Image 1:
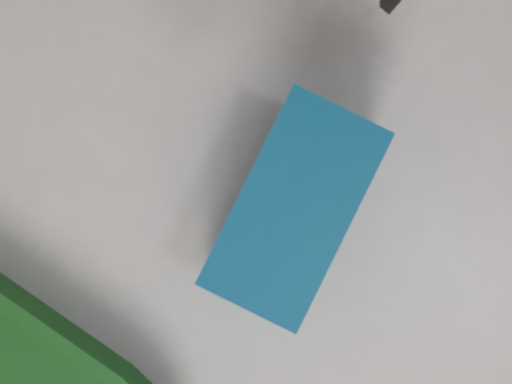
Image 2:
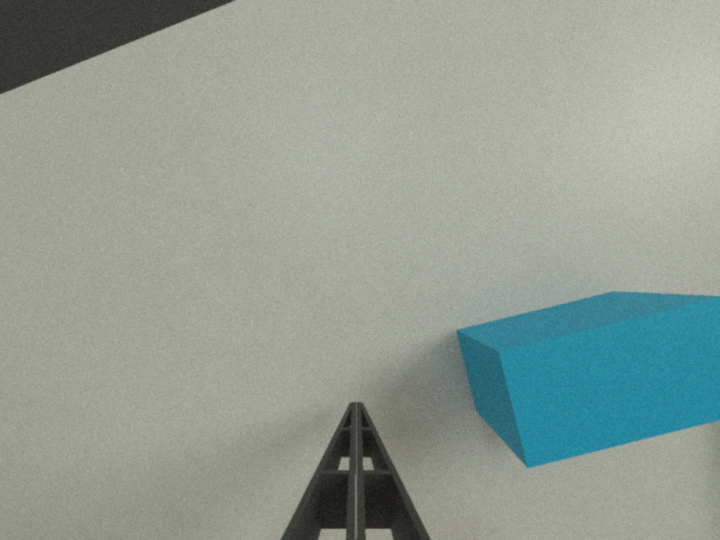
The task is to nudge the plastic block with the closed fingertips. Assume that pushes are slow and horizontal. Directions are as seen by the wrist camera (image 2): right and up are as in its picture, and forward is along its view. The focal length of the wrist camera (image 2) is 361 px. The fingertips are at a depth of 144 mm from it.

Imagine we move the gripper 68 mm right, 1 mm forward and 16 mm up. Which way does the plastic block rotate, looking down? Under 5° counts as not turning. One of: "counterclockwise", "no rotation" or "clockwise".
no rotation
